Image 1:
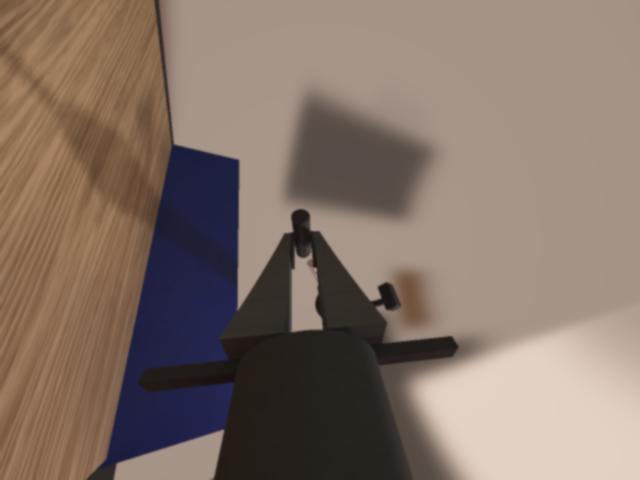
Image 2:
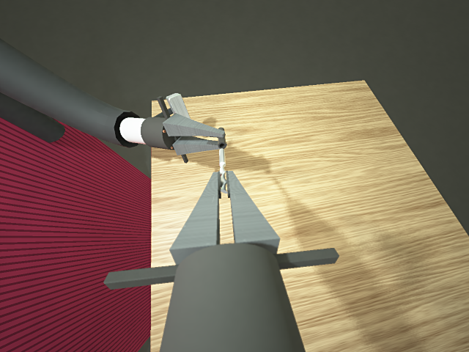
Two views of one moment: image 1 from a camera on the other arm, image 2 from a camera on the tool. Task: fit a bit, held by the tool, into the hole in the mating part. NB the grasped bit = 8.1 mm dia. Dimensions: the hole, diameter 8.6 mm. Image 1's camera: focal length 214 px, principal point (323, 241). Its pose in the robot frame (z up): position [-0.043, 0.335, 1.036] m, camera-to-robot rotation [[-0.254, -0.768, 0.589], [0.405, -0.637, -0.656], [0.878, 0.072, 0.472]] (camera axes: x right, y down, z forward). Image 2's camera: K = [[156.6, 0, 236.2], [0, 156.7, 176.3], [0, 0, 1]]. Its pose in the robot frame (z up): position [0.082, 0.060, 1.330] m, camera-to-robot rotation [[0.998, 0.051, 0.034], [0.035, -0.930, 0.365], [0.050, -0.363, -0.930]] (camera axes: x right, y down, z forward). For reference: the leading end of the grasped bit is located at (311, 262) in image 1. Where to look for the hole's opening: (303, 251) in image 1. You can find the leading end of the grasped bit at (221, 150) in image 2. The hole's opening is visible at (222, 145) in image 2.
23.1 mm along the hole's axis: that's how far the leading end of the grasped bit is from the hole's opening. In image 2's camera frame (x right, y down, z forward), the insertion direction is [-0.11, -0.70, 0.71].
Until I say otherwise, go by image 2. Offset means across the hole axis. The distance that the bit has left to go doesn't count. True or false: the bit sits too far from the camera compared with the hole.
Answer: False

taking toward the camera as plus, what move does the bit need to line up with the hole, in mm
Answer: -6.4 mm

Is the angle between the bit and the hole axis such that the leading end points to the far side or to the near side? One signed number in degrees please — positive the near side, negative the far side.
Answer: -11.1

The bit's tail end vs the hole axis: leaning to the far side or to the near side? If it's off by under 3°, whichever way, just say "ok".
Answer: near side
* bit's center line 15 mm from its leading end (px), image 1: (313, 268)
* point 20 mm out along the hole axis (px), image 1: (304, 261)
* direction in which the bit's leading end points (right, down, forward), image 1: [-0.15, -0.48, -0.86]
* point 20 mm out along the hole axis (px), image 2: (222, 153)
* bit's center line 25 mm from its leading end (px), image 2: (222, 158)
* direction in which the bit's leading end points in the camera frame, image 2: [-0.10, -0.55, 0.83]
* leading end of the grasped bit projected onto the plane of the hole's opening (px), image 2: (221, 142)
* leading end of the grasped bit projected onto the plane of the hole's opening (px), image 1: (310, 251)

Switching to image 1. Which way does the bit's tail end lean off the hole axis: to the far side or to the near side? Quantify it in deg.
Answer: far side, 1.0°
